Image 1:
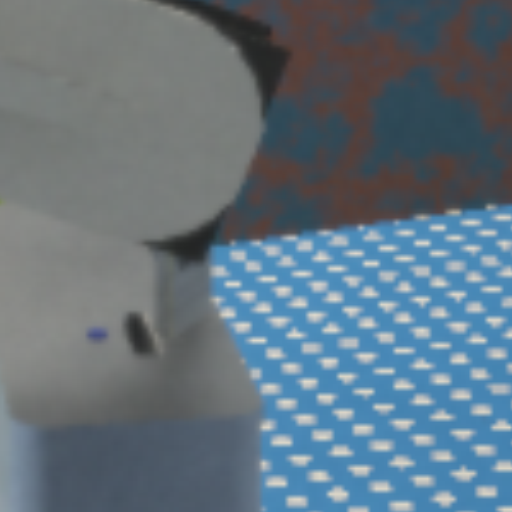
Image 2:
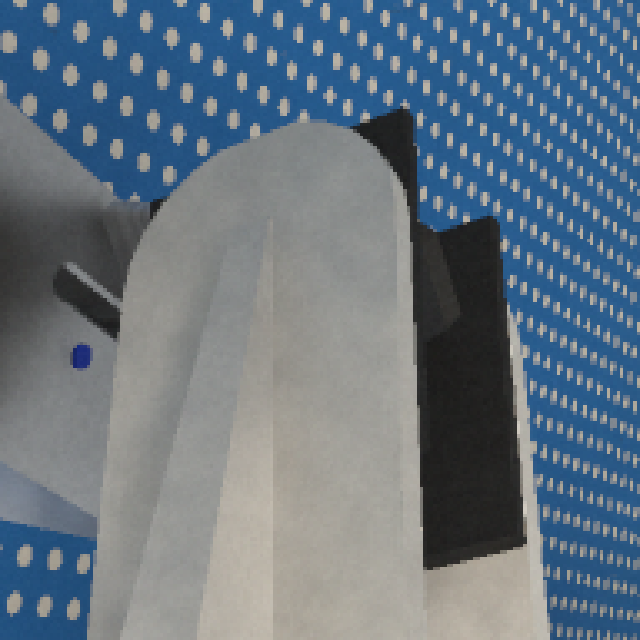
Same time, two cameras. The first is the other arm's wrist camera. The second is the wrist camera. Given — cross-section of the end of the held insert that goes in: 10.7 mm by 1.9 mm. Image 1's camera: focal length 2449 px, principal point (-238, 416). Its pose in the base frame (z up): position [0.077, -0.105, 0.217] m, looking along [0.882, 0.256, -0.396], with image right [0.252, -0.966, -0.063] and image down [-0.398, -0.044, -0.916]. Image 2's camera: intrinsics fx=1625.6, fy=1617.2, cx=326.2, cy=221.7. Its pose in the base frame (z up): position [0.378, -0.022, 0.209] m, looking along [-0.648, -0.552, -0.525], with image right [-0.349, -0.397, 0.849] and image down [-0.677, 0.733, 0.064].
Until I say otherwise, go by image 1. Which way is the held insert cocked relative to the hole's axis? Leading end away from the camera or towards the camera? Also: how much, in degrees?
Towards, 5.2°
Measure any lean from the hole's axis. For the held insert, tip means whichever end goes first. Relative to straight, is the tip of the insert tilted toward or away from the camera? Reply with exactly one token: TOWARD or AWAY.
TOWARD
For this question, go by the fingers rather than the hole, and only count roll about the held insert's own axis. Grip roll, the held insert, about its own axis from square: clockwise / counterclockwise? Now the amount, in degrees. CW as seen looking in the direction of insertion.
Clockwise, 26.8°
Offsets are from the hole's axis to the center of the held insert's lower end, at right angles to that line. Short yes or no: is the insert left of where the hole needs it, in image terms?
No
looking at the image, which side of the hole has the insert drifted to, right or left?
right
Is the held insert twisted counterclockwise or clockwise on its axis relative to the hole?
Clockwise
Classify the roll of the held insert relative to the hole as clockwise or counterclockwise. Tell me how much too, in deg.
Clockwise, 31.1°
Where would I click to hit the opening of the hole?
(141, 333)
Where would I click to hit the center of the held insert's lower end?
(185, 323)
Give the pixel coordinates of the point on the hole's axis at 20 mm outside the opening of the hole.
(140, 133)
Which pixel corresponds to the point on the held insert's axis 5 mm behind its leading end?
(184, 272)
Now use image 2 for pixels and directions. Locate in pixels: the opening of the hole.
(98, 306)
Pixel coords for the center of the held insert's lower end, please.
(128, 261)
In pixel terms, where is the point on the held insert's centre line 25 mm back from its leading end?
(390, 278)
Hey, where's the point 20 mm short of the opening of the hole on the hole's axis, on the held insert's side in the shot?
(316, 332)
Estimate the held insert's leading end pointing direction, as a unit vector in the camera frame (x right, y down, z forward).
[-0.80, -0.03, 0.60]
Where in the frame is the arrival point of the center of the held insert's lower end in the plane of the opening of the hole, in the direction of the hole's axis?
(119, 260)
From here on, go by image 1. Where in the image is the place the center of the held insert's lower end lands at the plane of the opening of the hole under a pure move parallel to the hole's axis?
(185, 332)
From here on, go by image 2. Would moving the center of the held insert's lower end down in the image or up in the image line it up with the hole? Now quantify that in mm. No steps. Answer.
Down, 3.8 mm
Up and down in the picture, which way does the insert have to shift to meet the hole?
Down
